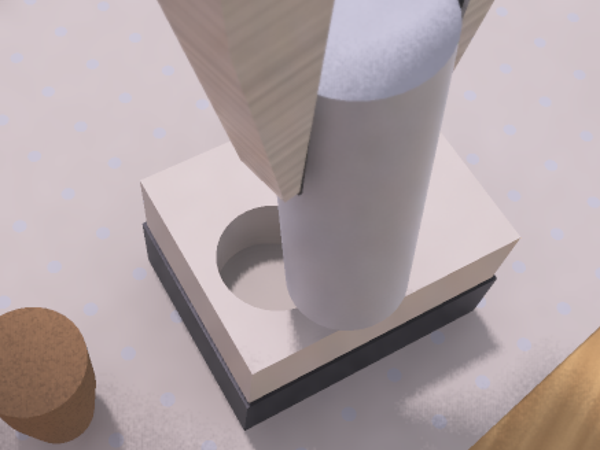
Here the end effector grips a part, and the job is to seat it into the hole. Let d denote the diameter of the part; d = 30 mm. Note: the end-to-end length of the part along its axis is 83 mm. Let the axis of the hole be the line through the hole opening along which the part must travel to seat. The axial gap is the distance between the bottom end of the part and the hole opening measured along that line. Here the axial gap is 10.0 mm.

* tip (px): (346, 274)
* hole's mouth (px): (275, 256)
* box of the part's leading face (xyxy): [285, 221, 408, 330]
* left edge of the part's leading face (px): (287, 264)
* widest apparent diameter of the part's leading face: 123 px
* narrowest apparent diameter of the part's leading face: 108 px
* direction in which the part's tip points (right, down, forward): [0.09, 0.40, 0.91]
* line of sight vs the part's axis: 27 degrees
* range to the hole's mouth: 20.8 cm
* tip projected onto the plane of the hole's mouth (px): (340, 291)

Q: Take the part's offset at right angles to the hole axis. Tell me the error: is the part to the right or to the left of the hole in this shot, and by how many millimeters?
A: To the right, 18.5 millimeters

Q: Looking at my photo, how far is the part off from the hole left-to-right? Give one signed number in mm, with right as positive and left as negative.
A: +18.5 mm

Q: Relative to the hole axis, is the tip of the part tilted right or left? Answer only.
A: right

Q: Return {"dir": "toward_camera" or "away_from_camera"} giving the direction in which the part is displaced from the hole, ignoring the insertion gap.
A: {"dir": "toward_camera"}

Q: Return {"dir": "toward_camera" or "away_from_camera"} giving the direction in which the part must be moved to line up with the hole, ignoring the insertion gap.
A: {"dir": "away_from_camera"}
